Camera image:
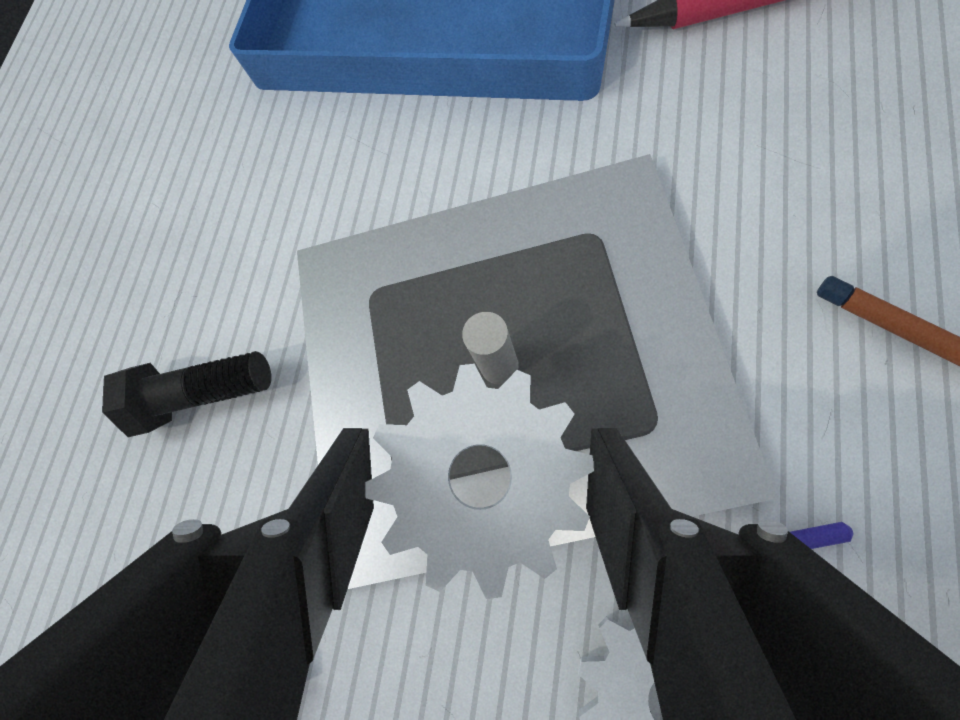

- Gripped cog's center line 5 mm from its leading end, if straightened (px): [476, 474]
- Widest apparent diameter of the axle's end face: 46 px
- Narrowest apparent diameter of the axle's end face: 42 px
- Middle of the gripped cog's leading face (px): [479, 476]
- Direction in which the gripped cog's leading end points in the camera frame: [0.00, 0.19, 0.98]
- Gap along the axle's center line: 7.8 mm
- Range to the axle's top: 16.3 cm
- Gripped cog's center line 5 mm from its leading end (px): [479, 476]
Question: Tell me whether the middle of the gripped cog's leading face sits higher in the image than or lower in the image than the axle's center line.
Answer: Lower
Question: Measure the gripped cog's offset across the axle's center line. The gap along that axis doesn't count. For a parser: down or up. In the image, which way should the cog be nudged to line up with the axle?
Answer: up
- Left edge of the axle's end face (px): [462, 334]
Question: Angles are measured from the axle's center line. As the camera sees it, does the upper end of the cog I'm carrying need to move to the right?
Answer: No
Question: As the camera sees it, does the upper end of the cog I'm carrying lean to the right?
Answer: Yes
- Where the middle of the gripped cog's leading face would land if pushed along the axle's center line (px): [484, 479]
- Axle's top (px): [484, 332]
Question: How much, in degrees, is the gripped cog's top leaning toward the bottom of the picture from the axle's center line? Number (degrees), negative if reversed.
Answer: 7
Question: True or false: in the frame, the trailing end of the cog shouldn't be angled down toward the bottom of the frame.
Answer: True
